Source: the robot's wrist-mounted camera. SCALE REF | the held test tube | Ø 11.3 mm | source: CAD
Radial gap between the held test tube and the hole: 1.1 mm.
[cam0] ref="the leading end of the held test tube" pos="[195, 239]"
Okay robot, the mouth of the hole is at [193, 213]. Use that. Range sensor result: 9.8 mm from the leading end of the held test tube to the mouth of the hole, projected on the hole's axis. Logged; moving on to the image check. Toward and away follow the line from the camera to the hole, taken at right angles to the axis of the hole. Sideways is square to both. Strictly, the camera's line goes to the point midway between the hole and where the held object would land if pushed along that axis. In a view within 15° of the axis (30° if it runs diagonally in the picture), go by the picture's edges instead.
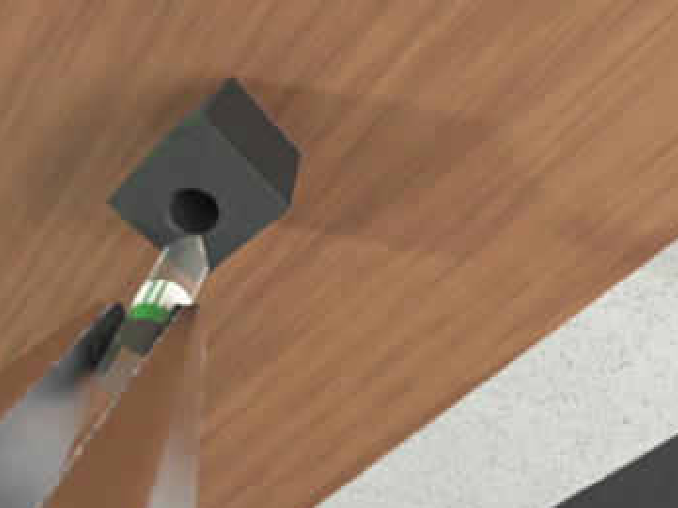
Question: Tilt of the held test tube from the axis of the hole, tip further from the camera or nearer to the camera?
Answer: Nearer

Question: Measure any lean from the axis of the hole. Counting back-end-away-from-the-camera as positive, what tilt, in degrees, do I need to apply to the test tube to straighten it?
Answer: -9 degrees

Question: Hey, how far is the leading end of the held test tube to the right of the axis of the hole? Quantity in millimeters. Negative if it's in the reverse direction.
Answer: +3.5

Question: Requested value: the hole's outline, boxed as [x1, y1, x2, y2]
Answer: [167, 190, 218, 236]

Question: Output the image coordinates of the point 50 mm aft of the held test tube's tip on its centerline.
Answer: [124, 380]

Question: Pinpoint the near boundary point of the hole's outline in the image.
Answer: [203, 193]

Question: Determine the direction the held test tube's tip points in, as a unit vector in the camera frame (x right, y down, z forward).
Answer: [0.05, -0.60, 0.80]

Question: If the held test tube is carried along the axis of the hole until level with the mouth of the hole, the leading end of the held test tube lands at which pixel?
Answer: [203, 223]

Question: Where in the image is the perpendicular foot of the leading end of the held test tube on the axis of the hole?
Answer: [185, 228]

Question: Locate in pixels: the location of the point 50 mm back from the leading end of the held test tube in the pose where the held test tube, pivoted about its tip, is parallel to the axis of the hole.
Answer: [140, 354]
